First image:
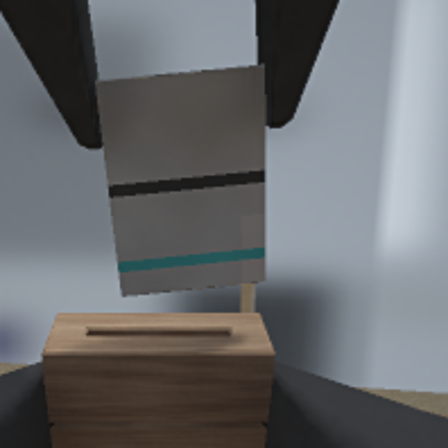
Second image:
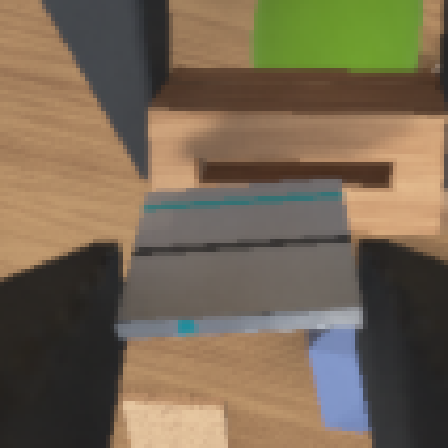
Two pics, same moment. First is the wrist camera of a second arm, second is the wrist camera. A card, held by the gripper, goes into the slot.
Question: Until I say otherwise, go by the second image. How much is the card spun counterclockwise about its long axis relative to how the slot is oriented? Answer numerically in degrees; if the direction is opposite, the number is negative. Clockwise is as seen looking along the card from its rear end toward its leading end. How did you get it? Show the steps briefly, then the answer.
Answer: Across its leading end, its midline runs from [147, 198] to [341, 185]
Matched to the slot, that would run from [147, 192] to [341, 191]
So it's rolled about 4° counterclockwise
=> 4
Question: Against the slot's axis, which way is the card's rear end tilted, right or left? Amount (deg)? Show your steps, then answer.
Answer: Leading end at [243, 192]
30 mm back along its center line: [239, 314]
If it were straight, that would be at [212, 300]
The difference has a component of 28.8 px right
At about 10.16 px/mm, that's 28.8 / 10.16 = 2.8 mm
Its rear end leans asin(2.8 / 30) = 5° that way, so its leading end points left
=> right, 5°
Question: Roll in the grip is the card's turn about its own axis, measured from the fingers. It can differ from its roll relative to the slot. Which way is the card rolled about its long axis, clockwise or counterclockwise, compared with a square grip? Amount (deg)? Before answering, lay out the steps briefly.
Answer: Across its leading end, its midline runs from [147, 198] to [341, 185]
Square in the fingers, that would run from [147, 192] to [341, 192]
So it's rolled about 4° counterclockwise
=> counterclockwise, 4°
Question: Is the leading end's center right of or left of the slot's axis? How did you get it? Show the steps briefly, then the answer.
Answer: Leading end at [243, 192], slot at [294, 174]
Gap along the axis ≈ 8.2 mm
Pushed straight in, it lands at [250, 170]
Its miss has a component of 43.9 px left
Scale that way ≈ 7.67 px/mm
Offset = 43.9 / 7.67 = 5.7 mm
=> left
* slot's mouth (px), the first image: [158, 331]
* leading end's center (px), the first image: [192, 288]
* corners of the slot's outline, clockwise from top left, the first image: [87, 327], [229, 327], [231, 335], [85, 335]
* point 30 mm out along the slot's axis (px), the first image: [158, 149]
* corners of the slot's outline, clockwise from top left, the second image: [198, 159], [392, 164], [391, 188], [198, 183]
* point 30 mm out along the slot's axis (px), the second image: [277, 271]
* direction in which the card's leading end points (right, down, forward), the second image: [0.03, -0.47, 0.88]
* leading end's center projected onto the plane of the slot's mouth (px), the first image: [191, 332]
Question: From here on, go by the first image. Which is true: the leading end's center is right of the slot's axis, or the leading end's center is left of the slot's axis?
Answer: right
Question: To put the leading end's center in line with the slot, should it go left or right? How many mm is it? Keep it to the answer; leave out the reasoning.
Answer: left, 5.8 mm
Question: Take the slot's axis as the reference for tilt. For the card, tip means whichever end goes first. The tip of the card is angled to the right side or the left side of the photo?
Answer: It is angled to the right side.
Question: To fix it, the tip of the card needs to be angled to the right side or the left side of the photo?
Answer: It needs to be angled to the left side.
